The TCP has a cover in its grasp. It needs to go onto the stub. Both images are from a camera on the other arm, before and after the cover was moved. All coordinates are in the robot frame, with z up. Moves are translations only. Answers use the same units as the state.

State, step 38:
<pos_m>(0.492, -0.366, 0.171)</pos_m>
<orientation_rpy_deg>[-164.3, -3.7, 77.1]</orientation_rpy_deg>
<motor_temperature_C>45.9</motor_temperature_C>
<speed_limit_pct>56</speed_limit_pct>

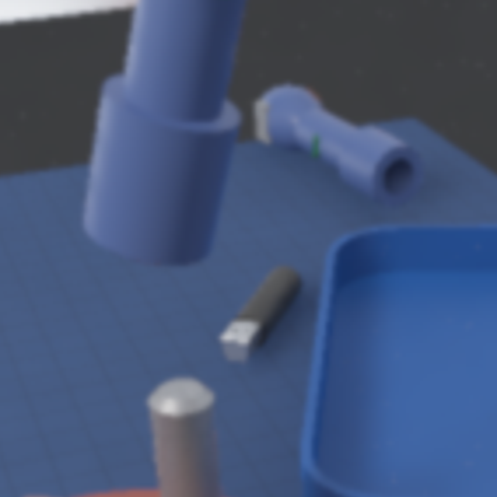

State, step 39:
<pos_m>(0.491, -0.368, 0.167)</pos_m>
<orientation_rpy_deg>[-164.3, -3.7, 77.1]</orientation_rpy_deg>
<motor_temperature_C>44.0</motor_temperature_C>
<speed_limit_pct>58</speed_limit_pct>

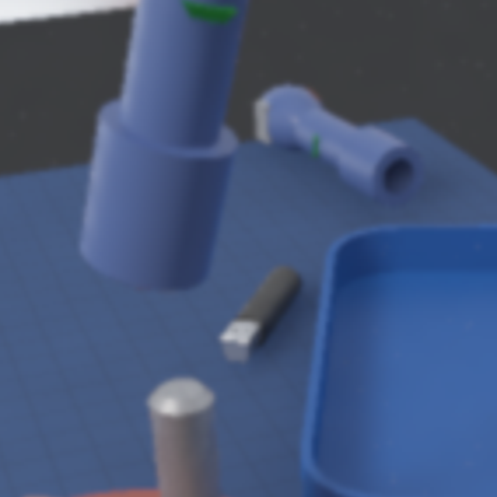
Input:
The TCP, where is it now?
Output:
(0.491, -0.368, 0.167)
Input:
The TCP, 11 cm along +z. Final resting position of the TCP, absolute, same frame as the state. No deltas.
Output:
(0.491, -0.368, 0.277)
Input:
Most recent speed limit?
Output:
58%
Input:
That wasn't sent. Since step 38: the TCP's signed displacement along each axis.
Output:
(-0.001, -0.002, -0.004)
